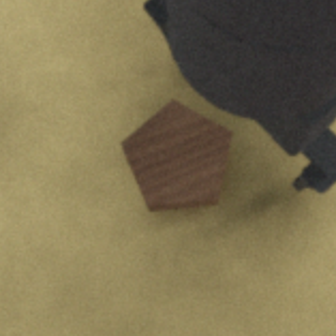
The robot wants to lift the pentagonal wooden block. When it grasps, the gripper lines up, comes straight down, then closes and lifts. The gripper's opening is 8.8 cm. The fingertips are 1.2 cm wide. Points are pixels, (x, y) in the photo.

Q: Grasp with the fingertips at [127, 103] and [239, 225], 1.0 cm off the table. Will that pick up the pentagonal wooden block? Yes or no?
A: Yes
